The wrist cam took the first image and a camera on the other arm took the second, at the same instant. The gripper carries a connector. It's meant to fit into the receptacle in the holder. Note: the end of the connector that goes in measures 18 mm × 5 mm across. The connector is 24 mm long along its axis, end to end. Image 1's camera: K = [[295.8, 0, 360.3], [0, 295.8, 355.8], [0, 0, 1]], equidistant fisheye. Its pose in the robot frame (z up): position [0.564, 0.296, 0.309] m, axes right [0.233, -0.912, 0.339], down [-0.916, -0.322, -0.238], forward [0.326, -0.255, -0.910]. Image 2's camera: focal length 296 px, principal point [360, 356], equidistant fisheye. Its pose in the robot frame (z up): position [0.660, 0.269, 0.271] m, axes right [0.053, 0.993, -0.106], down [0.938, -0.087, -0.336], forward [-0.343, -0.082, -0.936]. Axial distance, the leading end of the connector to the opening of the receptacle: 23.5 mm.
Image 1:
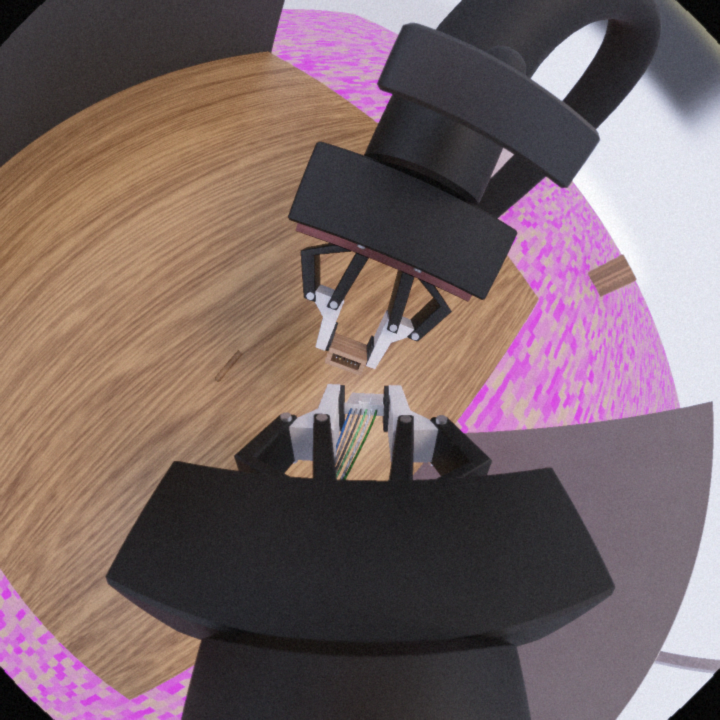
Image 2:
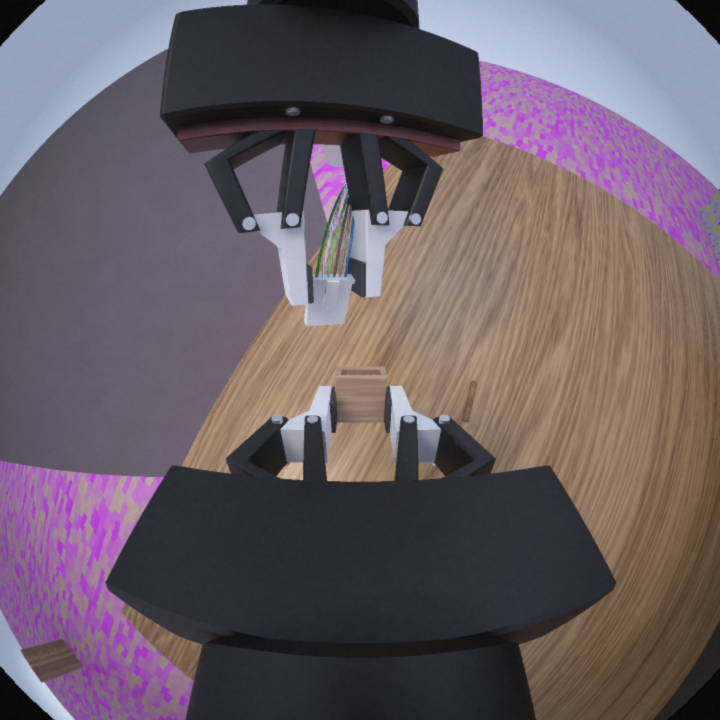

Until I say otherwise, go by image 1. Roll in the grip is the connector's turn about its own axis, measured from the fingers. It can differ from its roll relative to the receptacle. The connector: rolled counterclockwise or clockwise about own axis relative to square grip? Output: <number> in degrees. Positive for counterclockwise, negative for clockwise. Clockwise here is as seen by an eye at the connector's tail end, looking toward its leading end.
-1
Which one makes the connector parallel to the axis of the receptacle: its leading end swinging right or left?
left
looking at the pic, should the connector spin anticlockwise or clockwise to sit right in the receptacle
clockwise
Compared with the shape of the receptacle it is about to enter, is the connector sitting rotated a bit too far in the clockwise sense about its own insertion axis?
No
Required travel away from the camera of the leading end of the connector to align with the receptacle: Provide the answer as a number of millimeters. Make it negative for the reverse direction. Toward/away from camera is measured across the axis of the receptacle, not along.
-10
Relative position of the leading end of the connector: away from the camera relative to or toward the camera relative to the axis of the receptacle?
away
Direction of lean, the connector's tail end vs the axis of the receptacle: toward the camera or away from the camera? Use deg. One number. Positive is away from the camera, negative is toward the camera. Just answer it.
-17
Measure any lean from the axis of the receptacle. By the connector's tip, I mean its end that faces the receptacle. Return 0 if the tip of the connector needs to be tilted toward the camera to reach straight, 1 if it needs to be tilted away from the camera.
0
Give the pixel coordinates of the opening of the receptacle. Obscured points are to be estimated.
[345, 361]
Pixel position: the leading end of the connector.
[367, 397]
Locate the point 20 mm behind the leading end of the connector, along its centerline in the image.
[364, 407]
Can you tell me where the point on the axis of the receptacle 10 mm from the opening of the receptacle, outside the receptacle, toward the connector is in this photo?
[344, 369]
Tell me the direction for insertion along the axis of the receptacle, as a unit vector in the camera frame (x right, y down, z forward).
[0.02, -0.42, 0.91]
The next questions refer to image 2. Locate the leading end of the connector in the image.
[324, 322]
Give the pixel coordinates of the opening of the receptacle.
[360, 372]
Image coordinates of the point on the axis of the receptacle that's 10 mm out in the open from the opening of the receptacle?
[360, 353]
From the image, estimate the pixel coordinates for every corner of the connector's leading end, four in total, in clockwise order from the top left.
[304, 320], [341, 318], [344, 324], [306, 326]
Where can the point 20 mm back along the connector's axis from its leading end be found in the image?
[329, 284]
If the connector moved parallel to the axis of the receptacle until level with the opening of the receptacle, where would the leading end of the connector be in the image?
[326, 367]
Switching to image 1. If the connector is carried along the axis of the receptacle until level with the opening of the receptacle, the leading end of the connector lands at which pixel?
[367, 377]
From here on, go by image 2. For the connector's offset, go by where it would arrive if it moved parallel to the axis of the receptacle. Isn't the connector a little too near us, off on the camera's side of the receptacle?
No
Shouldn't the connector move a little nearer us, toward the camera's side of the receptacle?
Yes
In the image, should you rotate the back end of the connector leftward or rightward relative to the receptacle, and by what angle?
Leftward, 10°
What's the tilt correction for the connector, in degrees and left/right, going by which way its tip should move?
10° right
